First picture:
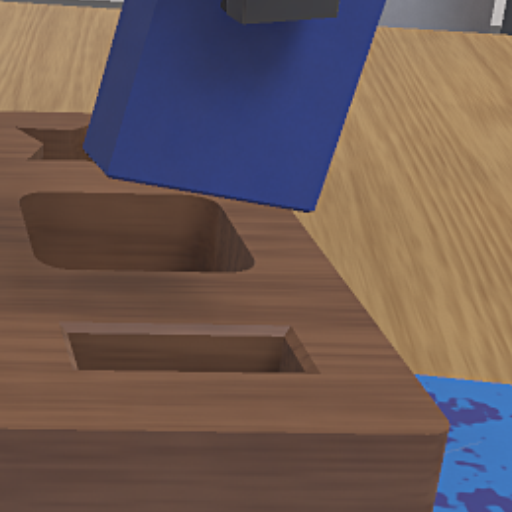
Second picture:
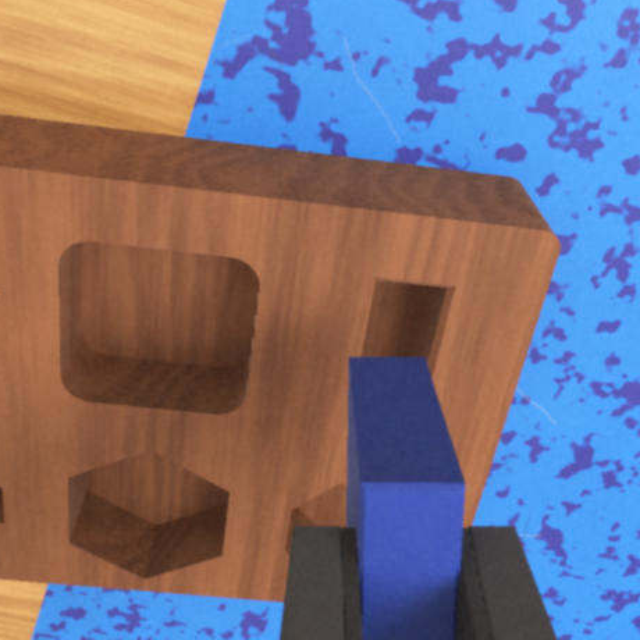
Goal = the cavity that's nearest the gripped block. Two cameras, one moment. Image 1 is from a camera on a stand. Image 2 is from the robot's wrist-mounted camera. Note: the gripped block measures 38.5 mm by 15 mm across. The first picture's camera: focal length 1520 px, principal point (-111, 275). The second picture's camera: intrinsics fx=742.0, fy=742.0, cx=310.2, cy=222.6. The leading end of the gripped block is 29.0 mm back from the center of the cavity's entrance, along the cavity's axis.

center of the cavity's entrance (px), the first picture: (185, 347)
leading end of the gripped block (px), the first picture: (196, 183)
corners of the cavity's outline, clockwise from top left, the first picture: (67, 325), (285, 329), (309, 369), (80, 366)
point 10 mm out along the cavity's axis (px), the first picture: (191, 295)
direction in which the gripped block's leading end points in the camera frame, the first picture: [-0.22, 0.91, 0.34]
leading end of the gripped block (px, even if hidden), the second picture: (383, 442)
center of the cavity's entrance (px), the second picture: (396, 358)
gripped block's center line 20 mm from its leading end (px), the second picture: (393, 503)
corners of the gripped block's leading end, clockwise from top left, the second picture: (352, 358), (420, 358), (413, 520), (349, 520)
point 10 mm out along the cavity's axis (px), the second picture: (401, 385)
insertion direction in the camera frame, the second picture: [-0.01, -0.45, 0.90]
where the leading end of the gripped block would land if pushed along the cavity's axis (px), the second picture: (372, 356)
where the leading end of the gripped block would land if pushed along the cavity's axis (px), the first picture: (179, 333)
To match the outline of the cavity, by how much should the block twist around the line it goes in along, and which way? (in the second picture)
Clockwise, 8°.
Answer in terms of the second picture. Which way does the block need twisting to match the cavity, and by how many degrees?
Clockwise, 8°
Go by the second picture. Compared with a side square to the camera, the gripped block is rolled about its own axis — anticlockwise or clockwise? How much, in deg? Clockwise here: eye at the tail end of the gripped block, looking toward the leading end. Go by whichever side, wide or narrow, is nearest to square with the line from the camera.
clockwise, 9°
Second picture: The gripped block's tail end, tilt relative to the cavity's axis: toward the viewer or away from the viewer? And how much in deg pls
toward, 11°
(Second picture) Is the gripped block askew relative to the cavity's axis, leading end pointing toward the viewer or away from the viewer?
away
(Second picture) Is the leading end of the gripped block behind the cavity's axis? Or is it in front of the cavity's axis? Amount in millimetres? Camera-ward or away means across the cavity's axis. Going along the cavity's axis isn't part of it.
in front, 1.7 mm
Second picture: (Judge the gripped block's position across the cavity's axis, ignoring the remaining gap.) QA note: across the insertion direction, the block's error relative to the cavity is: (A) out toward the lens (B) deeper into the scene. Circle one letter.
A
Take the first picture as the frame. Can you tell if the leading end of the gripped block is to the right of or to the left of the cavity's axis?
left
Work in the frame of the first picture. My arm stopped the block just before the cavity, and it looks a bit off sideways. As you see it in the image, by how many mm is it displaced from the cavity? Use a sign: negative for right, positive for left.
+1.5 mm
